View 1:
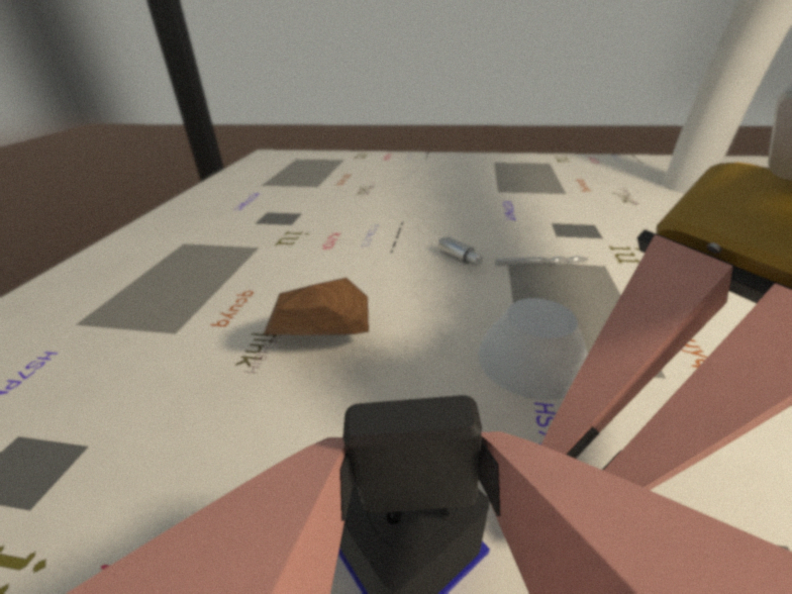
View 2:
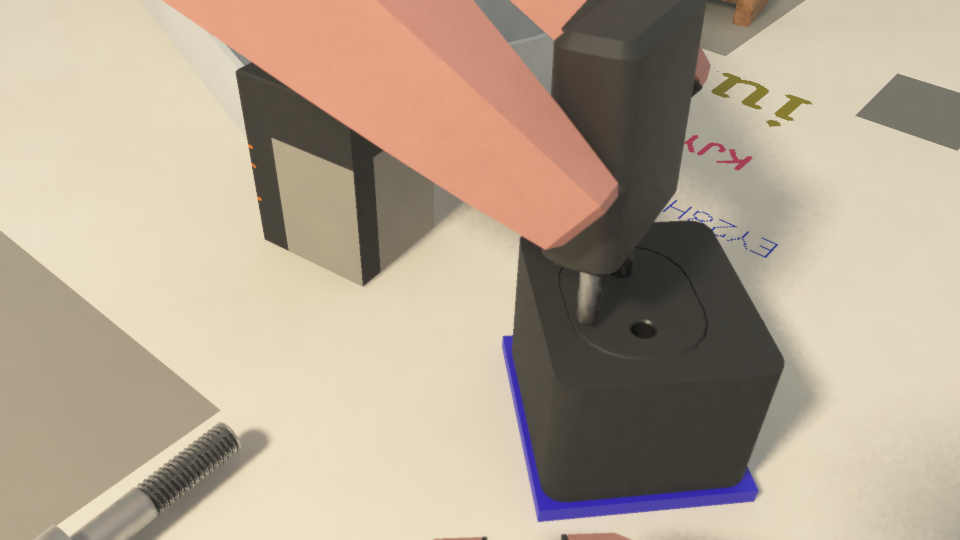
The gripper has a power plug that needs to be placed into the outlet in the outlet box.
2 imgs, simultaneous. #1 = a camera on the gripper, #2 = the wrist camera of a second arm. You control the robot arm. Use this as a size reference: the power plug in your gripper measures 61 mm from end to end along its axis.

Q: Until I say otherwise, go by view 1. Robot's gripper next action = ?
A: Tilt the power plug's top 4° right and 4° away from the camera, pivoting on its lower end. Twist it 36° counterclockwise, as seen from its top. Shift the power plug 3.5 mm left and 4.7 mm away from the camera. Then guide it straight in.
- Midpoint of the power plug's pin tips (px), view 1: (421, 512)
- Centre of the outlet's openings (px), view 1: (412, 502)
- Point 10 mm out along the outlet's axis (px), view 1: (412, 487)
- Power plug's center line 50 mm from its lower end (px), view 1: (412, 436)
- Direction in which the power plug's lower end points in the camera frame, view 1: [0.10, 0.78, 0.62]
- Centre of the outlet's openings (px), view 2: (631, 297)
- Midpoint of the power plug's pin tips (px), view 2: (604, 294)
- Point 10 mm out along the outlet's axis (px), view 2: (638, 261)
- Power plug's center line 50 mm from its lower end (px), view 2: (630, 66)
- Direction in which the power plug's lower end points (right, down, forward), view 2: [-0.01, 0.82, 0.57]
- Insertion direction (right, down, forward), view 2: [-0.03, 0.77, 0.64]
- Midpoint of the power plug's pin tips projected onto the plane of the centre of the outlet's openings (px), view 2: (603, 298)
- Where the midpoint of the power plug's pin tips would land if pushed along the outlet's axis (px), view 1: (421, 514)
